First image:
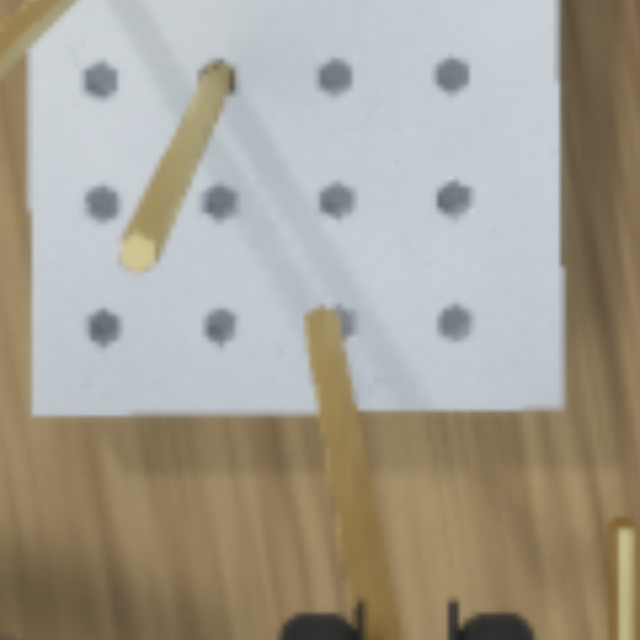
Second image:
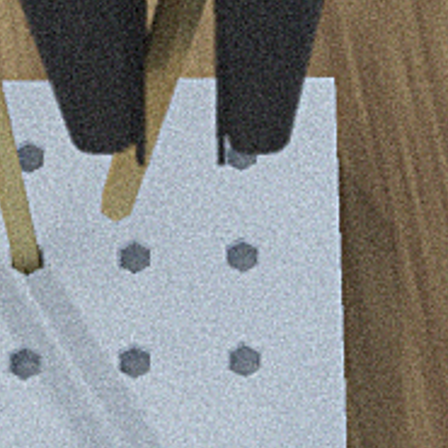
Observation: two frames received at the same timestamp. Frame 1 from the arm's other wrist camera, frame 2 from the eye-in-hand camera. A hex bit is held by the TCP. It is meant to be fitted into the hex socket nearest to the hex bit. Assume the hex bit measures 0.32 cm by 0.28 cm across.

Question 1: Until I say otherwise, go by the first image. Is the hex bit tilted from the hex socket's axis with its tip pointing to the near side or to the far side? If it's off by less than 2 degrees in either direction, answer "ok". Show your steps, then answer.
Tip at [320, 321]
30 mm back along its center line: [370, 591]
If it were straight, that would be at [297, 500]
The difference has a component of 90.4 px to the far side
At about 15.24 px/mm, that's 90.4 / 15.24 = 5.9 mm
Its back end leans asin(5.9 / 30) = 11° that way, so its tip points to the near side
So: near side
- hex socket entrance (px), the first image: [337, 202]
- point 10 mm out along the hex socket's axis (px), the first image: [333, 235]
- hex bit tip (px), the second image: [115, 206]
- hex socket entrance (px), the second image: [134, 361]
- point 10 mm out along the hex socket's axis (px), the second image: [129, 320]
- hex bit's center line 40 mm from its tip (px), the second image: [168, 41]
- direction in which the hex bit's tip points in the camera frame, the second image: [-0.16, 0.05, 0.99]
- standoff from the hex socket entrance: 32.8 mm
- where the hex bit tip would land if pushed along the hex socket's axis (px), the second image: [134, 356]
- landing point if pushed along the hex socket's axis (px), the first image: [337, 196]

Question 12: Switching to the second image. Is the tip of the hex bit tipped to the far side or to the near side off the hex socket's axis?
far side

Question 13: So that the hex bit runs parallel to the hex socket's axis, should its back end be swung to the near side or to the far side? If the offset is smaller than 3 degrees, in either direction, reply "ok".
far side
